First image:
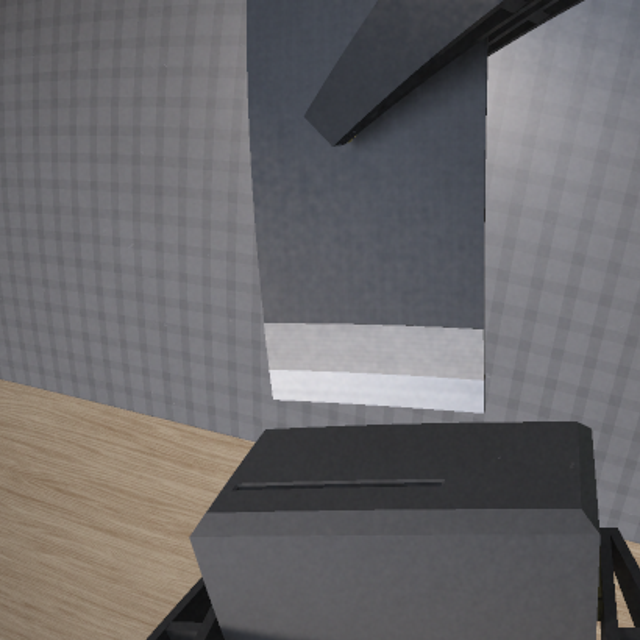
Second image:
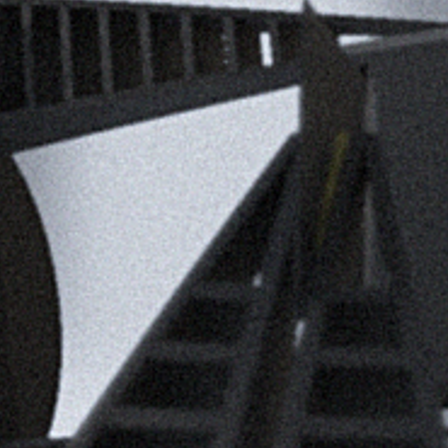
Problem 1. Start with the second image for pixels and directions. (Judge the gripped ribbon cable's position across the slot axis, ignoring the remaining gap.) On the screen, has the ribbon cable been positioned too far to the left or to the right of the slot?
It has been positioned too far to the right.
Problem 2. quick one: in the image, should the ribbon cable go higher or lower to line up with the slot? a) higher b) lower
a
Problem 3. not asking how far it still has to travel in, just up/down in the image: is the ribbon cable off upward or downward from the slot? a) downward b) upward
a
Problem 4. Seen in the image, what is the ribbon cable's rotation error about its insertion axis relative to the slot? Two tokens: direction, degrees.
clockwise 9
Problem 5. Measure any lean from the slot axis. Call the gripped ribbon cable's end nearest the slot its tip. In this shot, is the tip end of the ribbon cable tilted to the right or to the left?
It's tilted to the left.
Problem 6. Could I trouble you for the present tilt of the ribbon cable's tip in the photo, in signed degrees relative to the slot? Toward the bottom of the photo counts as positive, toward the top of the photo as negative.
-2°
